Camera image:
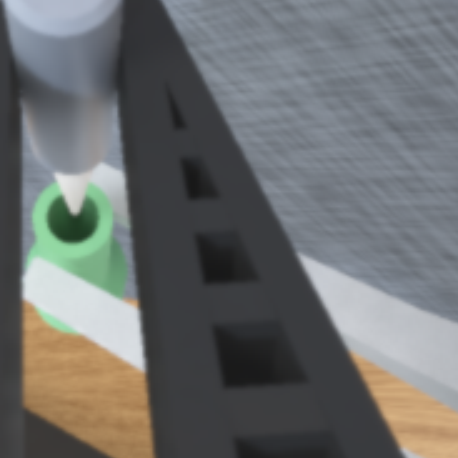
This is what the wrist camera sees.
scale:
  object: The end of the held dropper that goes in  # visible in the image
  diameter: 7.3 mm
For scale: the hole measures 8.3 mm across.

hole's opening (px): (73, 217)
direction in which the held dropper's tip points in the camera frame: [-0.02, 0.35, 0.94]
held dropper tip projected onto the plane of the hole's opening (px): (75, 209)
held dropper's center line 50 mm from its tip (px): (70, 115)
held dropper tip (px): (75, 209)

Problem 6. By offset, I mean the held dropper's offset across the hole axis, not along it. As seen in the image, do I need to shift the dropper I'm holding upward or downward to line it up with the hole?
downward

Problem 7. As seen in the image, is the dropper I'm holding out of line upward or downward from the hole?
upward
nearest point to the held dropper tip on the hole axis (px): (73, 217)
